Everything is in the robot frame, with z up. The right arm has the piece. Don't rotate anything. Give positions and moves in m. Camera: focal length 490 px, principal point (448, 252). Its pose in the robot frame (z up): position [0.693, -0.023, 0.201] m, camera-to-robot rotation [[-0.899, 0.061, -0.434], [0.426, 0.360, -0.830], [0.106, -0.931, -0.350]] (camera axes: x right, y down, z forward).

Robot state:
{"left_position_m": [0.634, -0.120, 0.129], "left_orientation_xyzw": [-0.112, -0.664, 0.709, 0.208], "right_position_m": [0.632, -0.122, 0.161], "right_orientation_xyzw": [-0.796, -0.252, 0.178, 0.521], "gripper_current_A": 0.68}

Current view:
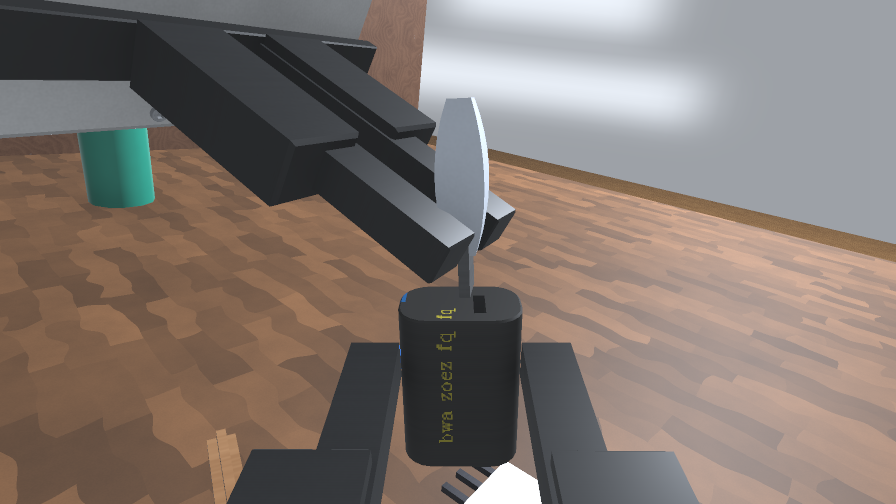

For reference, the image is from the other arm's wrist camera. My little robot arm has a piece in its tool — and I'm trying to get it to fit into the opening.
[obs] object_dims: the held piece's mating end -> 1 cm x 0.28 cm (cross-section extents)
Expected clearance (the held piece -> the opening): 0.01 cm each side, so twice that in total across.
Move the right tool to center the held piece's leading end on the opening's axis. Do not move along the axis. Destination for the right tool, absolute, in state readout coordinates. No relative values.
[0.630, -0.118, 0.161]

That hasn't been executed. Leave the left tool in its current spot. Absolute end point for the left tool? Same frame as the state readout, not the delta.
[0.634, -0.120, 0.129]
